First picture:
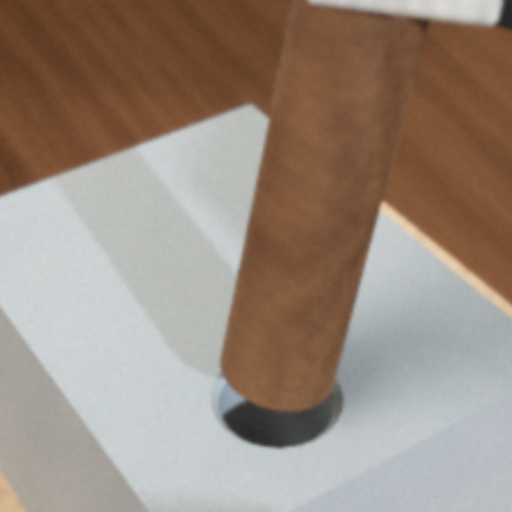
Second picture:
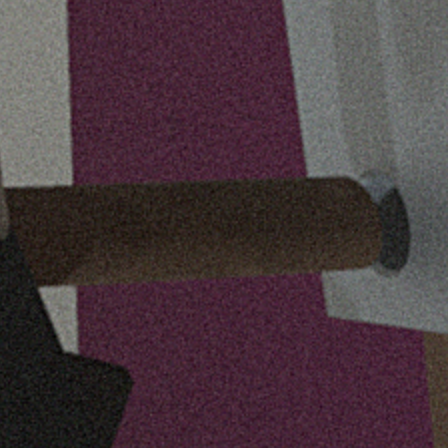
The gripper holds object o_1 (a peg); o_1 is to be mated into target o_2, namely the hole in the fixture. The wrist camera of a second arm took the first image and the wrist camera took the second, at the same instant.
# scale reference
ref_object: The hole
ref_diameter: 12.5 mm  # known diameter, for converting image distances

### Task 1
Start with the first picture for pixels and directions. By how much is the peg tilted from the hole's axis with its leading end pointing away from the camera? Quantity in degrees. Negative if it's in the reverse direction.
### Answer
-4
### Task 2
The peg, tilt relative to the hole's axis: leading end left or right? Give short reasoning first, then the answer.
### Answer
Leading end at (276,369)
30 mm back along its center line: (333,130)
If it were straight, that would be at (278,137)
The difference has a component of 55.1 px right
At about 10.72 px/mm, that's 55.1 / 10.72 = 5.1 mm
Its back end leans asin(5.1 / 30) = 10° that way, so its leading end points left
Answer: Left
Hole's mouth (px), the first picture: (276,397)
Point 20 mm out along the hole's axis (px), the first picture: (277,254)
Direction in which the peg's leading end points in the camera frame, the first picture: [-0.13, 0.86, 0.49]
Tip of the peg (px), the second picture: (349,222)
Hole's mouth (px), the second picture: (379,222)
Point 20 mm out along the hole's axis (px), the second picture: (232,222)
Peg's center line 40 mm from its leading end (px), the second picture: (69,234)
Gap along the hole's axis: 4.1 mm
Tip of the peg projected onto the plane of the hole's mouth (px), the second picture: (379,222)
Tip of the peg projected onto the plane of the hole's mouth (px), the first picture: (276,397)
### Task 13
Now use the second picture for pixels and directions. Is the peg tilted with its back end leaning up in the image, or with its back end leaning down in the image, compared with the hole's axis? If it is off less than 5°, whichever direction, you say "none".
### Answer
none
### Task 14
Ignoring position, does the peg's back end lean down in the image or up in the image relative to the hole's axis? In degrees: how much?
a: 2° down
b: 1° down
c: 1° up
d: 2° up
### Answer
a
